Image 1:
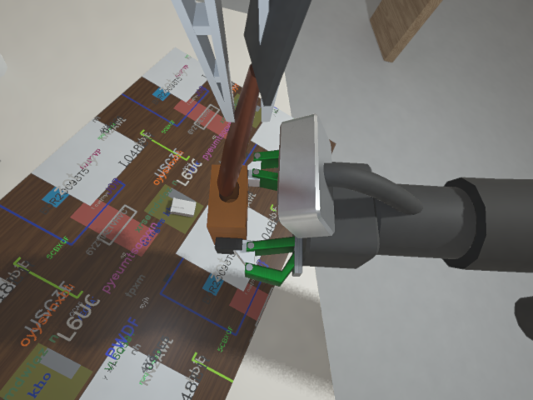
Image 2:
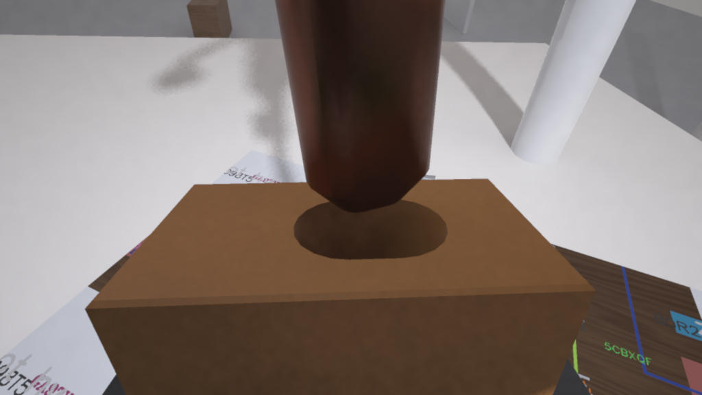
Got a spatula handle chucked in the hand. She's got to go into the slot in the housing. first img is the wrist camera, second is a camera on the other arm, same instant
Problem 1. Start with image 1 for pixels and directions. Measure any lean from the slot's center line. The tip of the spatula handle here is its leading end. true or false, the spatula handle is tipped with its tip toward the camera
false

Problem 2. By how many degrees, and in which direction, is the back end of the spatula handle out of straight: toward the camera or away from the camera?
6°, toward the camera

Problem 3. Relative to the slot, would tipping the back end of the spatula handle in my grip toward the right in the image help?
No

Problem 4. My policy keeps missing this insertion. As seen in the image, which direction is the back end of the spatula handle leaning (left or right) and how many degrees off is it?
Right, 10 degrees

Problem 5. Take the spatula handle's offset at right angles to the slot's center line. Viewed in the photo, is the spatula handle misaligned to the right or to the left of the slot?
Left

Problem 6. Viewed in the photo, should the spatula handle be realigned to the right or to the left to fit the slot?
Right

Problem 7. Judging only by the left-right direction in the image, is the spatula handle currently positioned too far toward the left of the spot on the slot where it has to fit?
Yes

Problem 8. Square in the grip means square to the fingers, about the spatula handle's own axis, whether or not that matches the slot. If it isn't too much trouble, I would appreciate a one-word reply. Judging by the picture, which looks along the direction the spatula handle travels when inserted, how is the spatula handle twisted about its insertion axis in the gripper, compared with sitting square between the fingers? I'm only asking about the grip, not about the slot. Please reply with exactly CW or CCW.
CCW

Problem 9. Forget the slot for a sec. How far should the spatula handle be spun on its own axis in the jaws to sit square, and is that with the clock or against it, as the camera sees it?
14 degrees with the clock

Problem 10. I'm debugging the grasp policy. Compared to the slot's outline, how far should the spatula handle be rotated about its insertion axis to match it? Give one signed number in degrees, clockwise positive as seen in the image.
15°
